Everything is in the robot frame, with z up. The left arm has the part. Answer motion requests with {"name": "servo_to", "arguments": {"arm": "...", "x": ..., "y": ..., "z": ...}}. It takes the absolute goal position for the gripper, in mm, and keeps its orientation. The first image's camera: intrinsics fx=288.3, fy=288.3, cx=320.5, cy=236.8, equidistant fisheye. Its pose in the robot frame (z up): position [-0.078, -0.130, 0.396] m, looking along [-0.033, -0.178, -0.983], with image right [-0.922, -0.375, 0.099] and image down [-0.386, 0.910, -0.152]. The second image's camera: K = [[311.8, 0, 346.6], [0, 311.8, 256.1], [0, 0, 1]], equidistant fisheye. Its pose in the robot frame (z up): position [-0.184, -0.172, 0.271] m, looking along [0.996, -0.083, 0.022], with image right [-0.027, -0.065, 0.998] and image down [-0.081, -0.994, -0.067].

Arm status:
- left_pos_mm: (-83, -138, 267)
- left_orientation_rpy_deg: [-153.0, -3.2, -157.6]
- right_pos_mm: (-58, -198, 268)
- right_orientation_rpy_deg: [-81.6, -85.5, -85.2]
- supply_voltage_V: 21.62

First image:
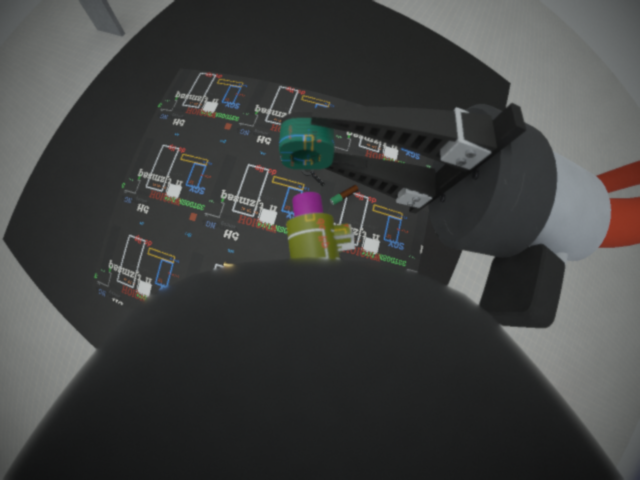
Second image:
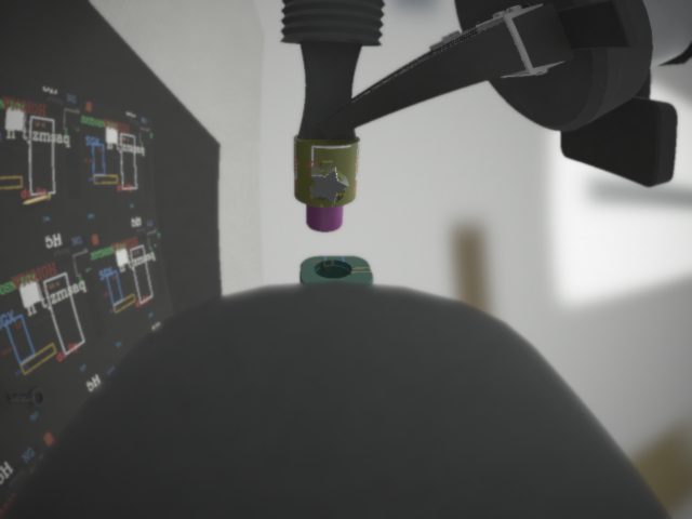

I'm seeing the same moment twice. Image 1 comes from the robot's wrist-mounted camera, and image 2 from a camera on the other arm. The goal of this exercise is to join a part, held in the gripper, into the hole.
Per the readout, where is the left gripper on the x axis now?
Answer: -83 mm
